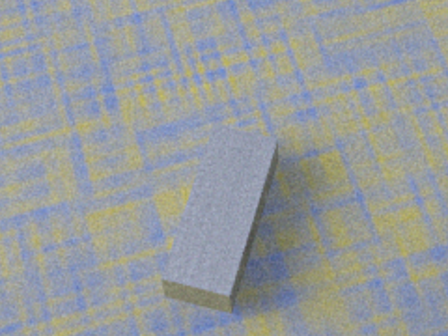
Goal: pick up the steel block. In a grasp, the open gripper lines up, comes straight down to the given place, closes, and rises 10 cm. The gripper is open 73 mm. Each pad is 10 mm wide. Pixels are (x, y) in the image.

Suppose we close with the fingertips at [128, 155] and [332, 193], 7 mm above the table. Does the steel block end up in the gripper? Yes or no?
Yes
